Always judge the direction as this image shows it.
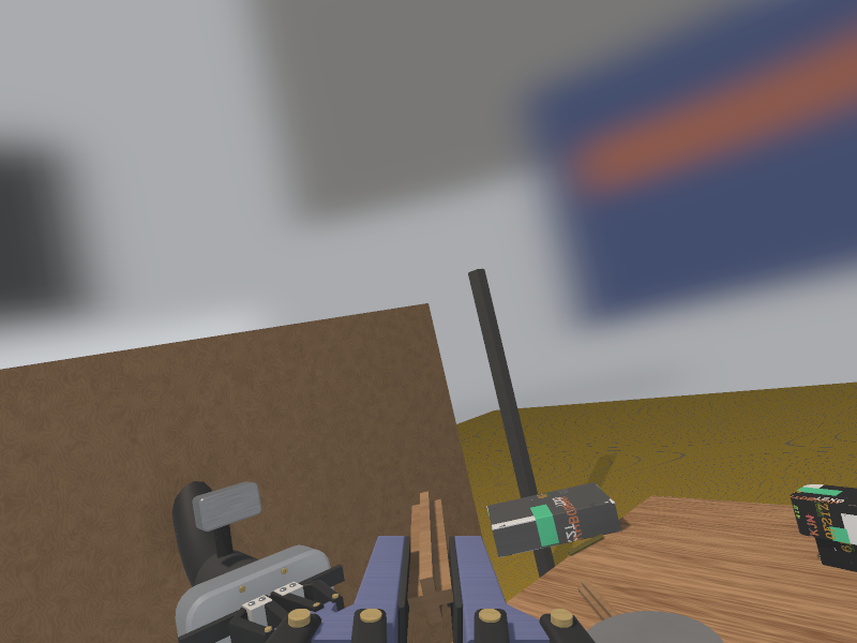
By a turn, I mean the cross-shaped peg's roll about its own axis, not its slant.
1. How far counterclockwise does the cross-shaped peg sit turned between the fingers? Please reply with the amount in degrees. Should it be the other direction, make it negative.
13
